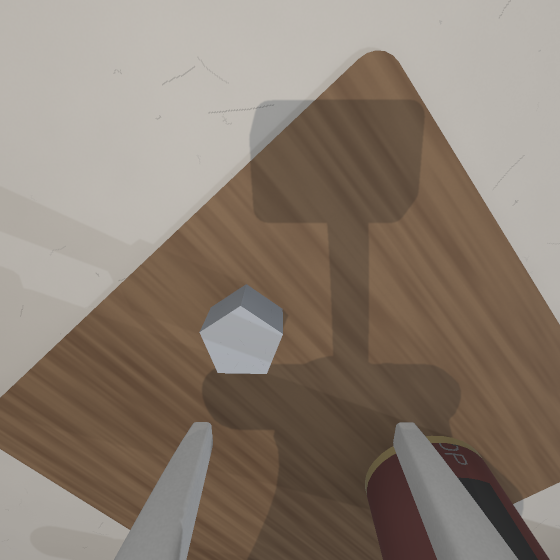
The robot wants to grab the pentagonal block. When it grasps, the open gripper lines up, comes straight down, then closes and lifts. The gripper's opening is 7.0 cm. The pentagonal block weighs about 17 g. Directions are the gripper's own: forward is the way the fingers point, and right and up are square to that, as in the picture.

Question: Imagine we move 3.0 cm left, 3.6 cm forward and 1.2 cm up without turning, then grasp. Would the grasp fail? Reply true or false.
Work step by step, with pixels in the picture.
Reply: Open fingertips: [163, 353] and [310, 353]
Their height above the table: 1.2 cm
Way in: clear.
The fingers overlap it by 1.2 cm from their tips.
Width at the pads: 2.6 cm
Once gripped, the pads press on it about 20° from head-on.
Weight: about 17 g
Center of mass: [244, 330], 1.2 cm horizontally from the middle of where it's gripped
The pads can hold that.
Answer: false

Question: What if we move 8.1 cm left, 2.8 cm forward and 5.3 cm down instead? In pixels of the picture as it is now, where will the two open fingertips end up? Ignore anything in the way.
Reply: [76, 465] and [209, 465]

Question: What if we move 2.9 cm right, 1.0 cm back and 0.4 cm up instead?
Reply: [289, 447] and [488, 448]

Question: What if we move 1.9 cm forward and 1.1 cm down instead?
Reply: [222, 417] and [377, 418]

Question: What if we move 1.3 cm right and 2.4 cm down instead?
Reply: [248, 478] and [418, 478]

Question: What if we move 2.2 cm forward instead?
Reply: [221, 393] and [378, 393]

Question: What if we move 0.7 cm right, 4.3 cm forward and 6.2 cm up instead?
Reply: [236, 246] and [395, 246]

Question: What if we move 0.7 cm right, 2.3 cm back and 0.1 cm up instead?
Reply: [220, 491] and [443, 491]
